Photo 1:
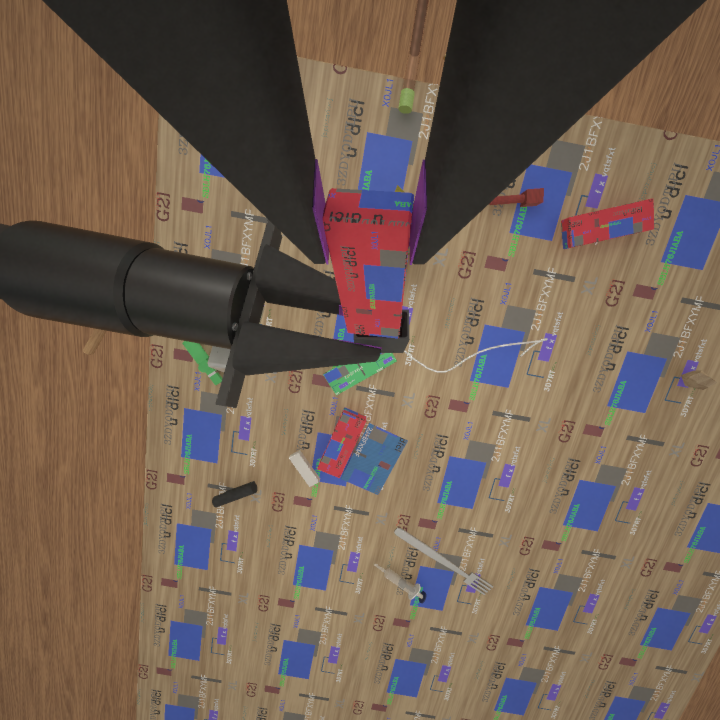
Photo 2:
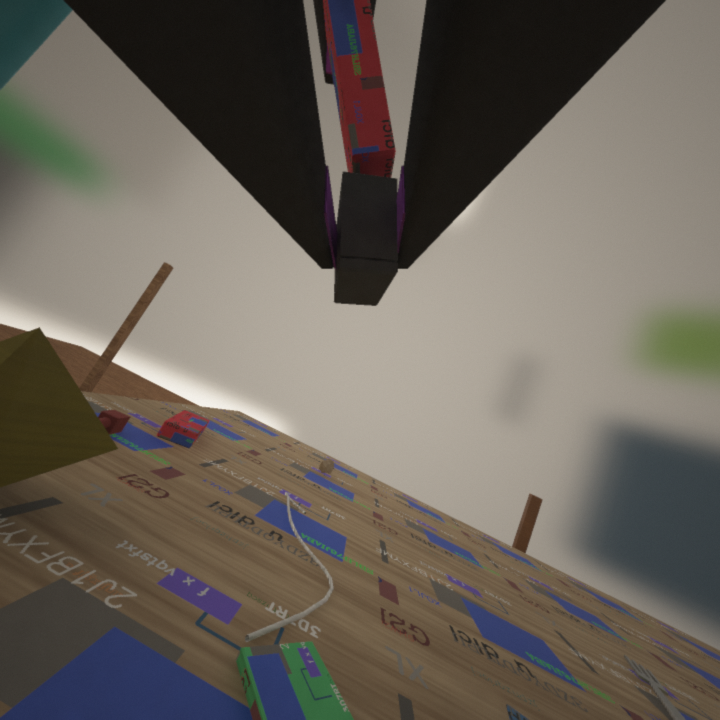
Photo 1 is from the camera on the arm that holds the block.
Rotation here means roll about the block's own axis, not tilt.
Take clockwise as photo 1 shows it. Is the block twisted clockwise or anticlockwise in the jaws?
Clockwise
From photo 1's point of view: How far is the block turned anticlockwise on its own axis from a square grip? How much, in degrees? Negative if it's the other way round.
-8
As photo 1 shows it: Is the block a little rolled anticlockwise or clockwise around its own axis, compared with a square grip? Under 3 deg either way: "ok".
Clockwise
